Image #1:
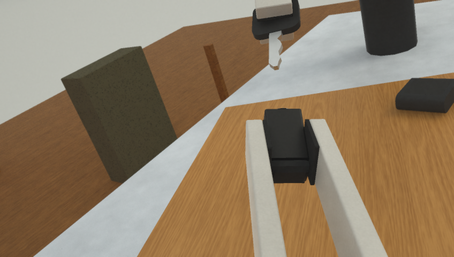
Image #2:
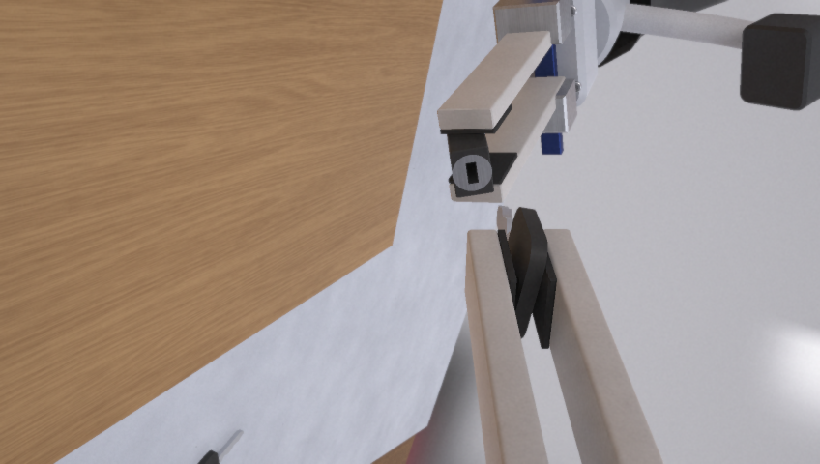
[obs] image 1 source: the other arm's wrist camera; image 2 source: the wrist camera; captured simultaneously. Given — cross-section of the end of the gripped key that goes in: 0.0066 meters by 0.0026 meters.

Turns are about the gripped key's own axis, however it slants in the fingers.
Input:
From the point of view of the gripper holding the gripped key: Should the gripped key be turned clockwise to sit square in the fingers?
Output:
no
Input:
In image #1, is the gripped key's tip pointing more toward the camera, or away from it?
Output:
toward
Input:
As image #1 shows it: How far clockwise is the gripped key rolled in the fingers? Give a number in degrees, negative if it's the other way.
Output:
-10
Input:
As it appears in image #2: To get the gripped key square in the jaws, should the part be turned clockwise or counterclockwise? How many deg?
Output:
10 degrees counterclockwise
